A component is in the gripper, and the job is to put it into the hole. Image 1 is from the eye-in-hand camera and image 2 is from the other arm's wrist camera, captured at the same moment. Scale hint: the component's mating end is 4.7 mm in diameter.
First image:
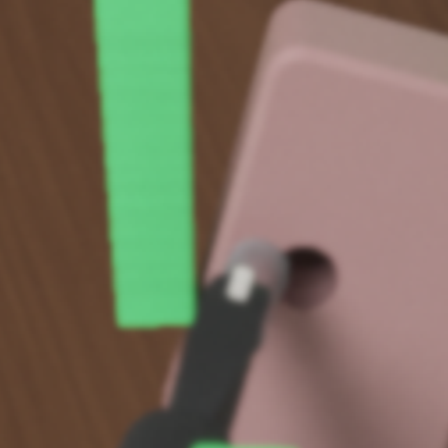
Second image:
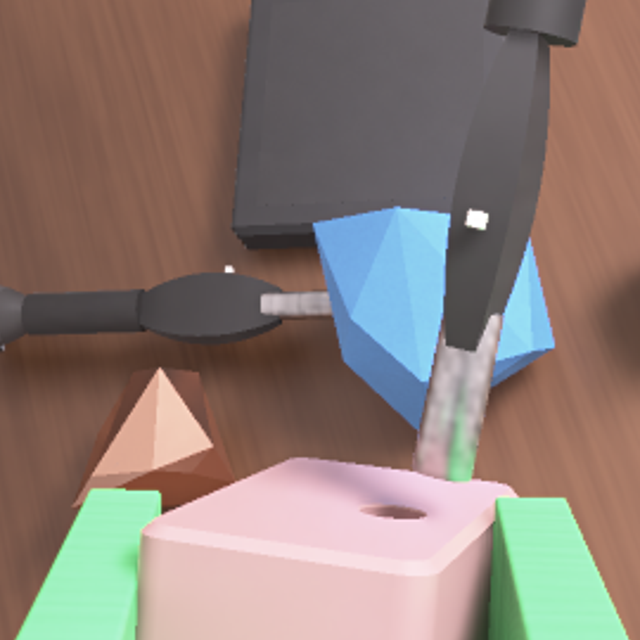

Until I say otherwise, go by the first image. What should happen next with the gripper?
Swing the component's back end 7 deg to the right, pivoting on its tip. Shift the component 3.5 mm to the right and 2.0 mm further from the camera. Then push it straight in.
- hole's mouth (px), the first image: (304, 279)
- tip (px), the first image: (258, 267)
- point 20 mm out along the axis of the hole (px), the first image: (301, 380)
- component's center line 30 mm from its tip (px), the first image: (191, 430)
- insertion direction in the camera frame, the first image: [0.08, -0.25, 0.96]
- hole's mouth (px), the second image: (392, 511)
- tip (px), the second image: (440, 475)
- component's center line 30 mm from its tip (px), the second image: (517, 96)
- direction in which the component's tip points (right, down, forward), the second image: [-0.20, 0.98, 0.00]
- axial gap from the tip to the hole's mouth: 3.5 mm
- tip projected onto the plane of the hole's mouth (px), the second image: (436, 520)
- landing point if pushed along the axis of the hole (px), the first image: (259, 251)
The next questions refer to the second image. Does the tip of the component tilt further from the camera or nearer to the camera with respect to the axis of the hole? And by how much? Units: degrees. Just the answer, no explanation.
nearer, 1 deg
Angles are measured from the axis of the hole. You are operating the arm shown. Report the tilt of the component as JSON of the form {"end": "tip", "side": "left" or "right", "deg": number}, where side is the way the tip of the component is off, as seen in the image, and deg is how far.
{"end": "tip", "side": "left", "deg": 7}
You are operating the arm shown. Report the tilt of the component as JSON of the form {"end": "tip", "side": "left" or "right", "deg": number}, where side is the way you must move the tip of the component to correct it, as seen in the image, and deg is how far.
{"end": "tip", "side": "right", "deg": 7}
